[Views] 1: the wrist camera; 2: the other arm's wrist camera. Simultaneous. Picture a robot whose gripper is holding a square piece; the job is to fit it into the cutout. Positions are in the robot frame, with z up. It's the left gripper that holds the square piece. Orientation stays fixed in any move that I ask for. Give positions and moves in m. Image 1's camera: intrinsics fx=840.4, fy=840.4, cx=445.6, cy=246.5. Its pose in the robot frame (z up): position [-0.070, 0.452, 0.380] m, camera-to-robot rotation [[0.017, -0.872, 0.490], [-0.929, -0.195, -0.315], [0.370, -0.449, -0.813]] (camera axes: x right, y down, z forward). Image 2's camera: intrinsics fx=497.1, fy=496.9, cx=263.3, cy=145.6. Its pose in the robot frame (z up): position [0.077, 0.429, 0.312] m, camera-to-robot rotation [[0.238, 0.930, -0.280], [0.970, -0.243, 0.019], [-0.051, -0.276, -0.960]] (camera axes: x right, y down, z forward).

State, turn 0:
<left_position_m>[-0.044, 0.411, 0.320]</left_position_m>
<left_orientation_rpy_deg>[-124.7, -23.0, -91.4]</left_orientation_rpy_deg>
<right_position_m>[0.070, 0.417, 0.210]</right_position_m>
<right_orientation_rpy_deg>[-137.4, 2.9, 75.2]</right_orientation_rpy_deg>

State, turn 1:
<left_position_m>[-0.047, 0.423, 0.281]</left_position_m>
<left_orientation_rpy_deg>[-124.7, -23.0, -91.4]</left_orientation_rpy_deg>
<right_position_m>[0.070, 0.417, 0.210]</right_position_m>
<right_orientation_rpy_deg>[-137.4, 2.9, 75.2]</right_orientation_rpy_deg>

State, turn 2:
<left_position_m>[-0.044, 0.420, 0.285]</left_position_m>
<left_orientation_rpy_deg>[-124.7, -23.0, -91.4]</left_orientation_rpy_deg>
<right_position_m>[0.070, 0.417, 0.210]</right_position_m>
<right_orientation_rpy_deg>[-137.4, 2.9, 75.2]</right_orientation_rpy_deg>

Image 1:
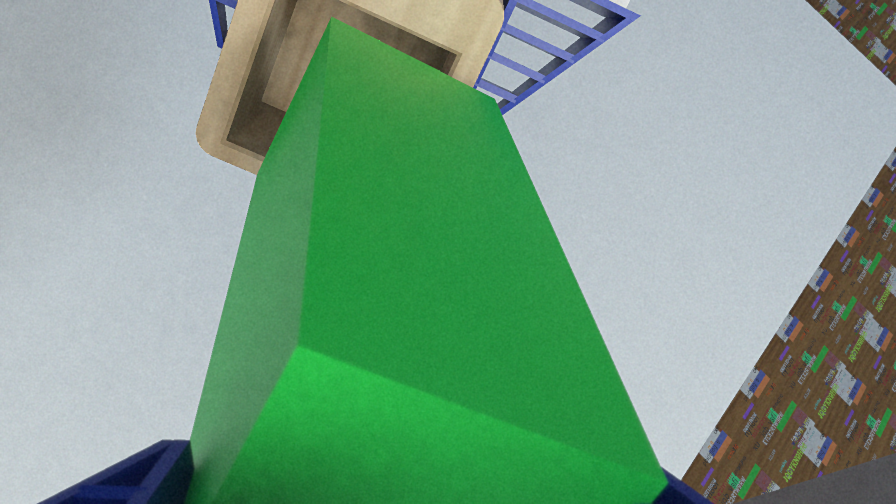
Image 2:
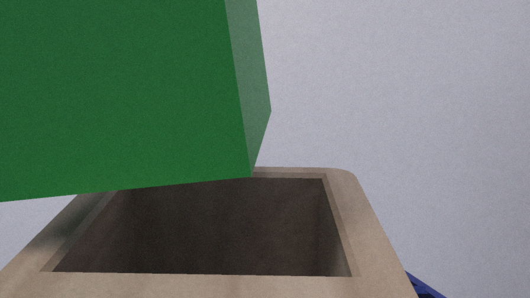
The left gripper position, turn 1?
[-0.047, 0.423, 0.281]

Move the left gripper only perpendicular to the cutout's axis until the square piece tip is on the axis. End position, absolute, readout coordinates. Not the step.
[-0.041, 0.431, 0.285]
